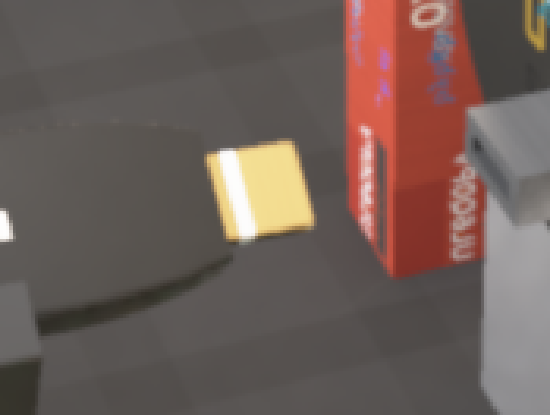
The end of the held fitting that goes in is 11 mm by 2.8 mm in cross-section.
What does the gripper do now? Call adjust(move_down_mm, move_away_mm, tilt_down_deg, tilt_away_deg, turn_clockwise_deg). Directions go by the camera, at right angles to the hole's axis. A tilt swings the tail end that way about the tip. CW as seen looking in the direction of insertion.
adjust(3.2, 2.0, 3, 4, -37)

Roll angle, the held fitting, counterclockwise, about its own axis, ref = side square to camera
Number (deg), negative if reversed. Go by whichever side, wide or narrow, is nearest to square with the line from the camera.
+16.1
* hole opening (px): (491, 168)
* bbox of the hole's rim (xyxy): [473, 137, 509, 199]
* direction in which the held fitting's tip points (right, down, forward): [0.93, -0.15, 0.35]
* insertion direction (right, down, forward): [0.94, -0.21, 0.28]
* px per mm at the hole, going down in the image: 8.0
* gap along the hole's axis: 0.025 m
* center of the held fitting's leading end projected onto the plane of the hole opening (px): (490, 141)
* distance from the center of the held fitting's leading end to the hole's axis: 0.004 m
